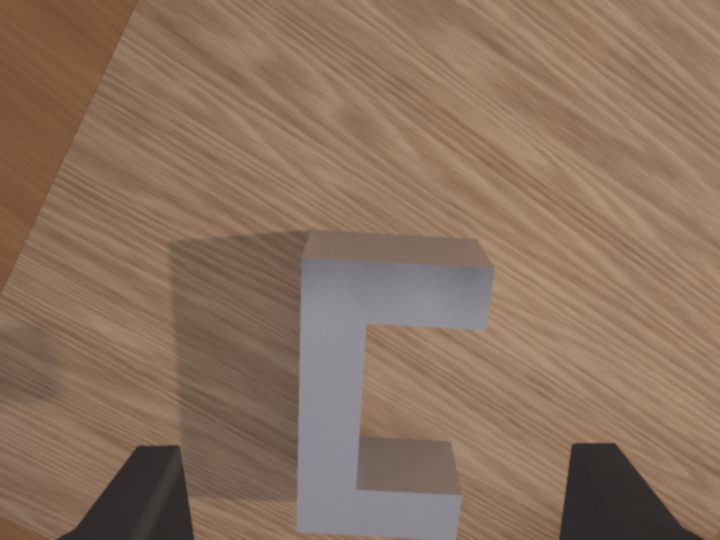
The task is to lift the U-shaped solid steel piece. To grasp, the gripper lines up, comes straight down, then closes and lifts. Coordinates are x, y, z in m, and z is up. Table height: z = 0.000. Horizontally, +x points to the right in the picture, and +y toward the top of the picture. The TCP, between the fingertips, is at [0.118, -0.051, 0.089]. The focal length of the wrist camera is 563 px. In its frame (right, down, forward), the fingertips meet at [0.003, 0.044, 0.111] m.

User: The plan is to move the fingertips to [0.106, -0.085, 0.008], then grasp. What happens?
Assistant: It's held firmly, and lifts cleanly.
